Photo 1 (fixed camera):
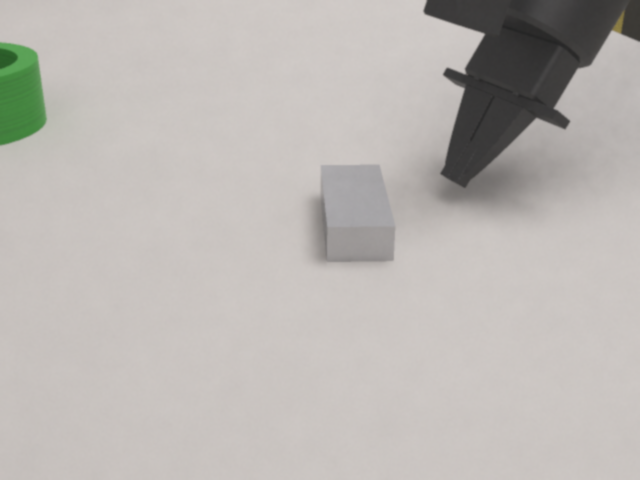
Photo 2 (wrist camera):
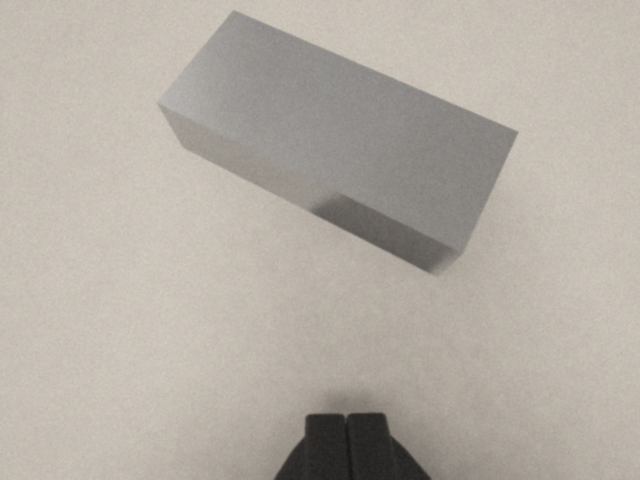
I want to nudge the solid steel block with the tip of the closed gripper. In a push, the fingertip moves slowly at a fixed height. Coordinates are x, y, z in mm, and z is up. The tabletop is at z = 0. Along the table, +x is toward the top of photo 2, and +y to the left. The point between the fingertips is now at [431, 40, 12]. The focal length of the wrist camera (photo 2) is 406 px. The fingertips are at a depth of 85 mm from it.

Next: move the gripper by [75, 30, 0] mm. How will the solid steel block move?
It slides, and turns clockwise by about 15° (seen from above).

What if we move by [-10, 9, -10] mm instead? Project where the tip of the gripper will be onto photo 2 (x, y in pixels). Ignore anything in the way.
[303, 474]

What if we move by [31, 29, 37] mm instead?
[163, 230]

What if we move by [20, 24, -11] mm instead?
[246, 339]
